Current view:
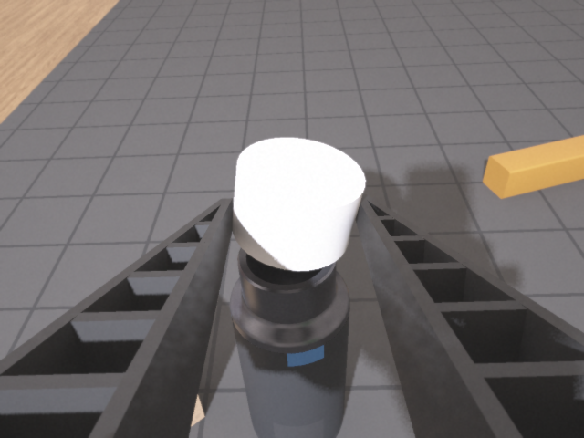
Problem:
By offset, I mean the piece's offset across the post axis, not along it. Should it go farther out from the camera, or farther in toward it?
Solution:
Farther in toward the camera, 4.2 mm.

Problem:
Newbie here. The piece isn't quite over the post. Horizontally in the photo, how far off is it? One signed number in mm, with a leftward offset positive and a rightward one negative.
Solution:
-1.9 mm

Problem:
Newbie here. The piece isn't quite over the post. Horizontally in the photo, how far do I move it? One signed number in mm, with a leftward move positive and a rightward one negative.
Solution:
+1.9 mm

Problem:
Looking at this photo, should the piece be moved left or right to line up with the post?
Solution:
It should be moved left.

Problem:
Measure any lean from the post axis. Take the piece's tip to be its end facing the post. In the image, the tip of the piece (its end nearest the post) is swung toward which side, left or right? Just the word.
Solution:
left
